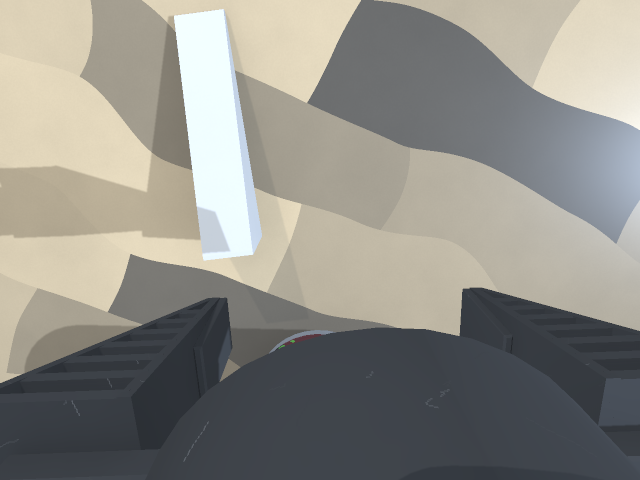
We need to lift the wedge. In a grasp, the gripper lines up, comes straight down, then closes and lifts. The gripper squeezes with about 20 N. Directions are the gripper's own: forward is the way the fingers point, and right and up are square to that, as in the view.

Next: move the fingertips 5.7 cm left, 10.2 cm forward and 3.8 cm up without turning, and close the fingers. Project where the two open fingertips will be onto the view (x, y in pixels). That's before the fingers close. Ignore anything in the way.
[152, 168] and [287, 163]

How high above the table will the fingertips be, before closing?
0.5 cm

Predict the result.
It's held firmly, and lifts cleanly.

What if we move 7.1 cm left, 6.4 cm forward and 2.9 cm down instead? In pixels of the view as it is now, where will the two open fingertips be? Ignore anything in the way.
[113, 321] and [261, 316]

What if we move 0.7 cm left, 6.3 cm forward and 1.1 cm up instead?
[239, 233] and [397, 227]

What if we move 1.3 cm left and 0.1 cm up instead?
[187, 322] and [417, 313]

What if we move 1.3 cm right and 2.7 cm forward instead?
[280, 286] and [470, 279]

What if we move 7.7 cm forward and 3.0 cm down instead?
[266, 305] and [405, 299]

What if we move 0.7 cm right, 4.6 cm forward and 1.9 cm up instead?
[265, 224] and [441, 218]

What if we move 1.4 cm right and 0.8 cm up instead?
[275, 295] and [509, 286]

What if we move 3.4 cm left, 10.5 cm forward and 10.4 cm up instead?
[182, 29] and [327, 23]
